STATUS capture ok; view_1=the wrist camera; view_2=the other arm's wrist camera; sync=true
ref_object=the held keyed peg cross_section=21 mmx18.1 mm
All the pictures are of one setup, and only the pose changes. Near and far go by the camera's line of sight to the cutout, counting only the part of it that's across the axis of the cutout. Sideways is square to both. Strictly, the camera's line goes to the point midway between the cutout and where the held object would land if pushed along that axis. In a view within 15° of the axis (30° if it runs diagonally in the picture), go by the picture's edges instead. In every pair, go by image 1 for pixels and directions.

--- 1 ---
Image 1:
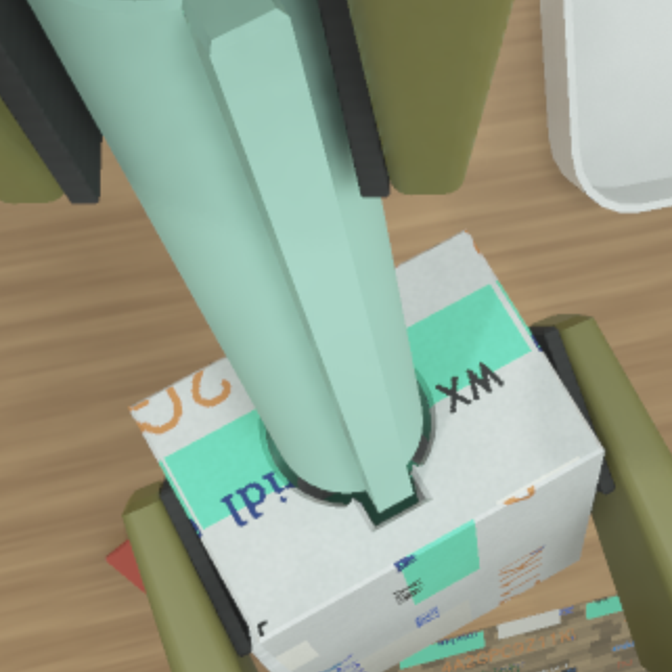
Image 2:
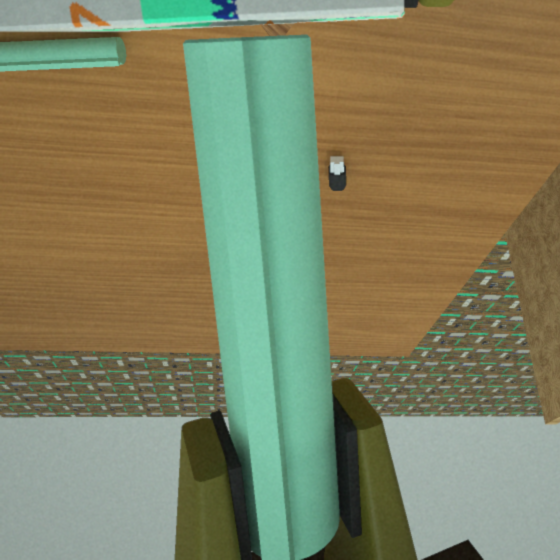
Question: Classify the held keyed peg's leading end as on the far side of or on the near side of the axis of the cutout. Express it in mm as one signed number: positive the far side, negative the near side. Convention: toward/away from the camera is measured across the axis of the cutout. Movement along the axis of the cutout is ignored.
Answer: -0.9

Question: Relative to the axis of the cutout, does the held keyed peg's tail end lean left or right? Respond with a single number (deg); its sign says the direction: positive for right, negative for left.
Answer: 0

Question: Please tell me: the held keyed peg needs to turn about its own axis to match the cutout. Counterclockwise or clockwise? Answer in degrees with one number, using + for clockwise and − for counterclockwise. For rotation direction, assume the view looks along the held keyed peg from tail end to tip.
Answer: 0

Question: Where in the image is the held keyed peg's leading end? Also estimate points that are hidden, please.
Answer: [348, 422]

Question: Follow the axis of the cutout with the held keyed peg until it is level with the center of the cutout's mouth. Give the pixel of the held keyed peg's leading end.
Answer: [350, 428]

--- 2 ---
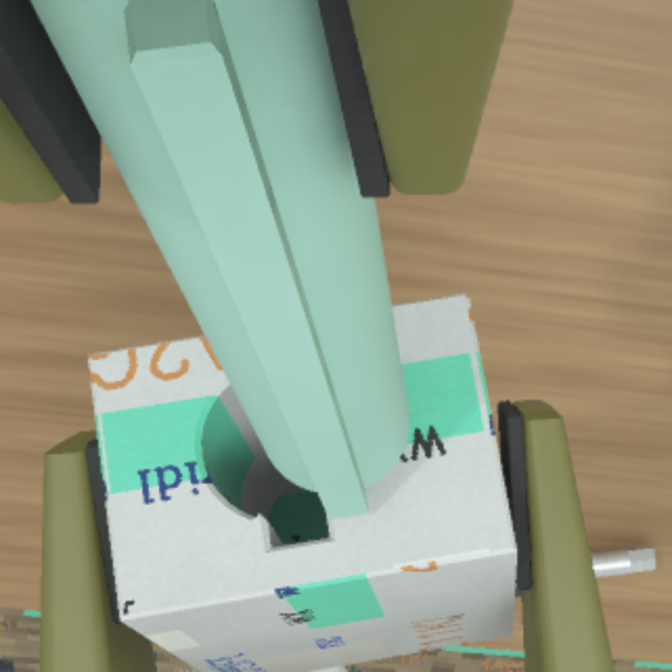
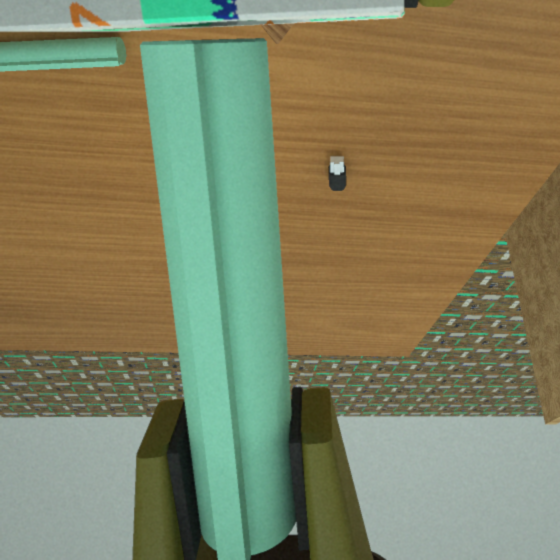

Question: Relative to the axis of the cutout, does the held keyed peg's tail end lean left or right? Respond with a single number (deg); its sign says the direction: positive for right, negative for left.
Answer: 1

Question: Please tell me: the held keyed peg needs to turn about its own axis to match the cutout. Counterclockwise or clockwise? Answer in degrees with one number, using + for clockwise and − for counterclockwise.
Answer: -1

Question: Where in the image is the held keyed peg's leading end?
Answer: [335, 424]

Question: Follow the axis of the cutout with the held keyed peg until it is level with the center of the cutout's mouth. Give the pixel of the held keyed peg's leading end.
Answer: [337, 429]
